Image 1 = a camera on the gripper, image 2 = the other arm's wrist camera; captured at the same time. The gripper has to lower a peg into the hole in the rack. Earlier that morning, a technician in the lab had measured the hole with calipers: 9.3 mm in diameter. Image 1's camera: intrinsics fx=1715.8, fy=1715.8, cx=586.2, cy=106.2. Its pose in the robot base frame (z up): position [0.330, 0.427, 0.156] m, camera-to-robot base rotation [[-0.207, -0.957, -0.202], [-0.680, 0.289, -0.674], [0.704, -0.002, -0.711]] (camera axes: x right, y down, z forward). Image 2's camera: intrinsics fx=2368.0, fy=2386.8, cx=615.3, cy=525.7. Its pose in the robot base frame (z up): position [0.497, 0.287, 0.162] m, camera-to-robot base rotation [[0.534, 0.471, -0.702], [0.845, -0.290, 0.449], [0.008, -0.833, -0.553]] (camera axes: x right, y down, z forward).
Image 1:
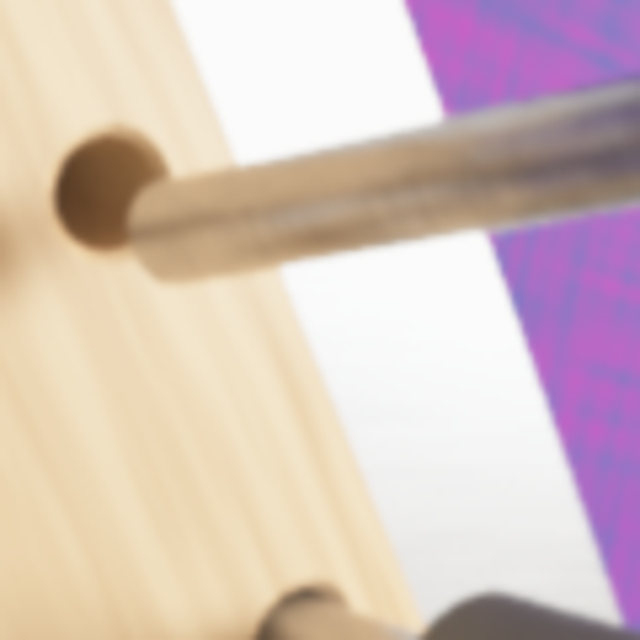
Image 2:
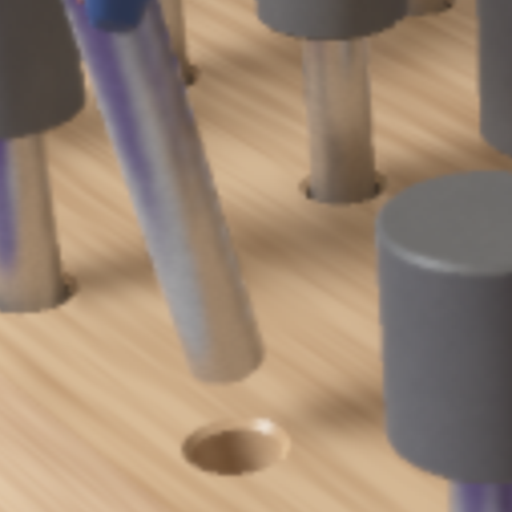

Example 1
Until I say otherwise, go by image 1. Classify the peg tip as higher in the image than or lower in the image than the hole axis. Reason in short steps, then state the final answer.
Tip at x=162, y=234, hole at x=112, y=193
Gap along the axis ≈ 7.8 mm
Pushed straight in, it lands at x=109, y=229
Its miss has a component of 36.1 px down in the image
Scale that way ≈ 12.97 px/mm
Offset = 36.1 / 12.97 = 2.8 mm
So: Lower
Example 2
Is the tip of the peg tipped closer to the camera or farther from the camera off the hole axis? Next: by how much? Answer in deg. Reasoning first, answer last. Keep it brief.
Tip at x=162, y=234
30 mm back along its center line: x=476, y=172
If it were straight, that would be at x=419, y=259
The difference has a component of 59.0 px farther from the camera
At about 12.15 px/mm, that's 59.0 / 12.15 = 4.9 mm
Its tail end leans asin(4.9 / 30) = 9° that way, so its tip points closer to the camera
So: 9 degrees closer
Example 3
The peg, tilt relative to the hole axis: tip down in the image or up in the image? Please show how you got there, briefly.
Tip at x=162, y=234
30 mm back along its center line: x=476, y=172
If it were straight, that would be at x=419, y=259
The difference has a component of 92.2 px up in the image
At about 15.91 px/mm, that's 92.2 / 15.91 = 5.8 mm
Its tail end leans asin(5.8 / 30) = 11° that way, so its tip points down in the image
So: Down
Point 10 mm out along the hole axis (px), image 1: x=181, y=198
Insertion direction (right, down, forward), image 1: [-0.70, 0.00, 0.71]
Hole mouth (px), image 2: x=236, y=445
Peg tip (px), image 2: x=228, y=364
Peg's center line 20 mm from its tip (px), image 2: x=178, y=206
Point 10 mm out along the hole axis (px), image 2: x=228, y=358
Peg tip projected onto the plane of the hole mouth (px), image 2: x=235, y=431
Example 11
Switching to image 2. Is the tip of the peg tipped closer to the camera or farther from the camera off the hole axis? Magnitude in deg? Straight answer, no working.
11 degrees farther
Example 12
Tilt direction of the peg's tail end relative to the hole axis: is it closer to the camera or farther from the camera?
Closer
